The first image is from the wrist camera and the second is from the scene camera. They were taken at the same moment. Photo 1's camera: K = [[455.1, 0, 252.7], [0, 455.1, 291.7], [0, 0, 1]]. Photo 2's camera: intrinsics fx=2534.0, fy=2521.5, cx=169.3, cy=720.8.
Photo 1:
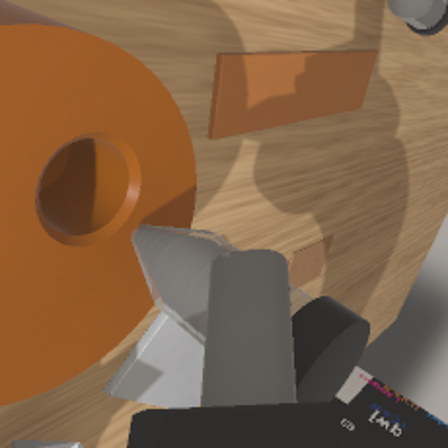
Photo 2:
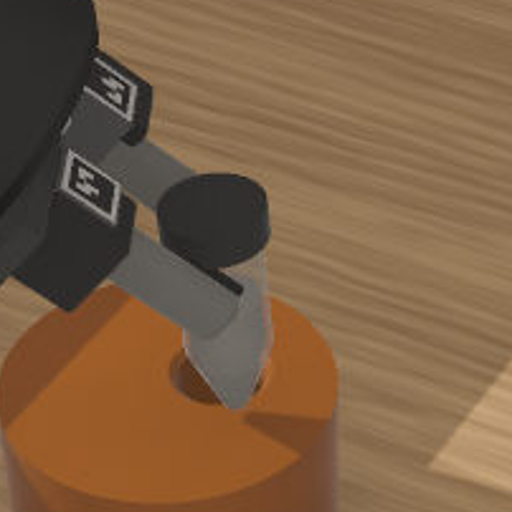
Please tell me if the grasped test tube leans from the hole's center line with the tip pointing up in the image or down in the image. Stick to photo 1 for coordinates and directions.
up

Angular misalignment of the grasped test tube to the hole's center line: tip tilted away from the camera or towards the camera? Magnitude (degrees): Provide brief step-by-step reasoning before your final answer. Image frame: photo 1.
Tip at (140, 234)
50 mm back along its center line: (283, 342)
If it were straight, that would be at (293, 335)
The difference has a component of 4.0 px towards the camera
At about 1.54 px/mm, that's 4.0 / 1.54 = 2.6 mm
Its back end leans asin(2.6 / 50) = 3° that way, so its tip points away from the camera
Final answer: 3° away

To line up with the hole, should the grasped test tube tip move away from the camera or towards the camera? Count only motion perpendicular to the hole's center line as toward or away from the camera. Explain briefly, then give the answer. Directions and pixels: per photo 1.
Photo 1: tip at (140, 234), hole at (93, 192)
Photo 2: tip at (236, 404), hole at (220, 370)
Let g be the gap along the axis, d the offset away from photo 1's camera, and s the offset downward in photo 1
s ≈ 2.4 mm
In photo 1 it looks 15.0 mm out along the axis: 0.67 g + 0.74 d - 0.01 s = 15.0
In photo 2 it looks -9.0 mm out along the axis: 0.76 g - 0.62 d - 0.22 s = -9.0
Solving: g = 3.1 mm, d = 17.5 mm
Final answer: towards
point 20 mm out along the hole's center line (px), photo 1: (151, 229)
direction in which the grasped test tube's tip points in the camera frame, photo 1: [-0.71, -0.51, 0.48]
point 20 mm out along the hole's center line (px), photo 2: (217, 310)
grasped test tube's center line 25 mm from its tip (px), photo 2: (227, 327)
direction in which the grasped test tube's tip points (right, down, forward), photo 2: [0.12, 0.68, 0.73]
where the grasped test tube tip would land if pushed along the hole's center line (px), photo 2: (237, 413)
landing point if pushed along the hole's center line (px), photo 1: (132, 229)

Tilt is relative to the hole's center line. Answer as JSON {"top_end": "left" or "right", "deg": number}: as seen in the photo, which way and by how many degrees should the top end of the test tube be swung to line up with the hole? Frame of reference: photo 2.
{"top_end": "right", "deg": 4}

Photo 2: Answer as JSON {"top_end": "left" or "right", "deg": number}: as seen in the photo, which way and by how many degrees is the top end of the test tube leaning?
{"top_end": "left", "deg": 4}
